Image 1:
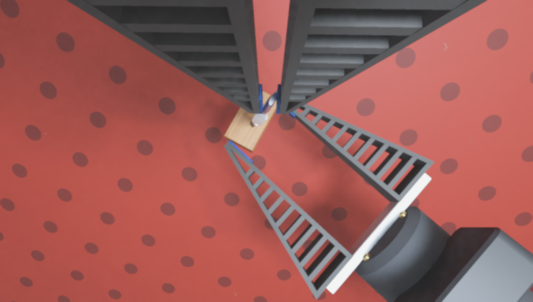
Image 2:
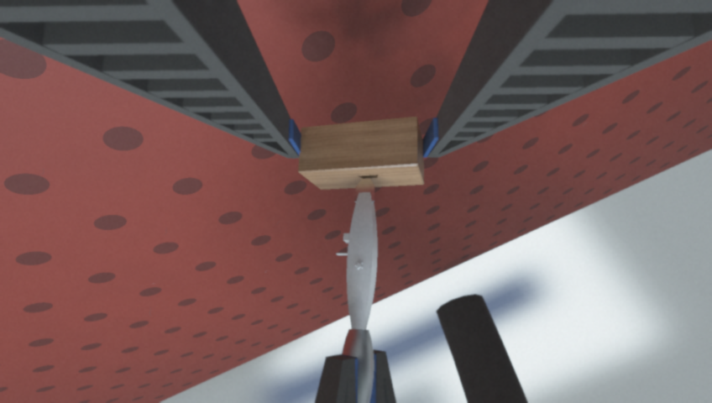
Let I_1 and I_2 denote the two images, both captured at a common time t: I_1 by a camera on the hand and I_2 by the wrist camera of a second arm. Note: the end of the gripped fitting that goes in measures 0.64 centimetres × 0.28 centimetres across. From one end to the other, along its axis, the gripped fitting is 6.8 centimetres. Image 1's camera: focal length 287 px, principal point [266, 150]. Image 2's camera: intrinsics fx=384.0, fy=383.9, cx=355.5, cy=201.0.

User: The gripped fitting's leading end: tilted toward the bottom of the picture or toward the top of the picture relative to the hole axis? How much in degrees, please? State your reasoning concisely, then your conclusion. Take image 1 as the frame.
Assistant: Leading end at [255, 122]
50 mm back along its center line: [266, 107]
If it were straight, that would be at [256, 101]
The difference has a component of 5.8 px toward the bottom of the picture
At about 2.04 px/mm, that's 5.8 / 2.04 = 2.8 mm
Its tail end leans asin(2.8 / 50) = 3° that way, so its leading end points toward the top of the picture
So: 3° up
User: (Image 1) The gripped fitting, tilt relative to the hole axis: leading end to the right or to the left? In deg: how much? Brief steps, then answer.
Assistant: Leading end at [255, 122]
50 mm back along its center line: [266, 107]
If it were straight, that would be at [256, 101]
The difference has a component of 10.9 px to the right
At about 2.08 px/mm, that's 10.9 / 2.08 = 5.2 mm
Its tail end leans asin(5.2 / 50) = 6° that way, so its leading end points to the left
So: 6° left
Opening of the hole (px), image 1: [253, 122]
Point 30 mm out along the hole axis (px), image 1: [253, 111]
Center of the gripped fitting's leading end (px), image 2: [366, 179]
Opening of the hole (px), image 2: [368, 176]
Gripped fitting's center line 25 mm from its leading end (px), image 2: [362, 254]
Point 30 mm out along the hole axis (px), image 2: [367, 268]
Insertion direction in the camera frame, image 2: [0.03, -0.97, 0.24]
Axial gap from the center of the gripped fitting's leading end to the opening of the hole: 1.4 mm
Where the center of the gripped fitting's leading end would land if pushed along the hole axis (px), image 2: [366, 175]
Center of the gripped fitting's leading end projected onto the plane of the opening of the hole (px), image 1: [255, 122]
